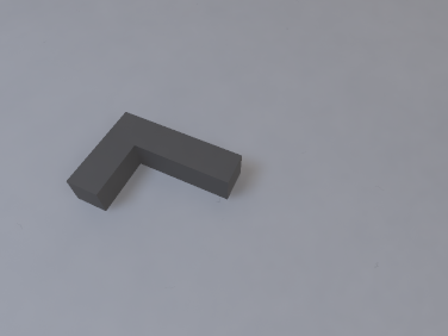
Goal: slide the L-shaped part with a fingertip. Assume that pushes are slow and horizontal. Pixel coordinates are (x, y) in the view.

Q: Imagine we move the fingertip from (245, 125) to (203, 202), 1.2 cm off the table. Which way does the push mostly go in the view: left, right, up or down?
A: down

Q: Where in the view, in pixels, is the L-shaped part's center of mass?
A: (154, 159)

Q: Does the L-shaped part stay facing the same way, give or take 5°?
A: No.
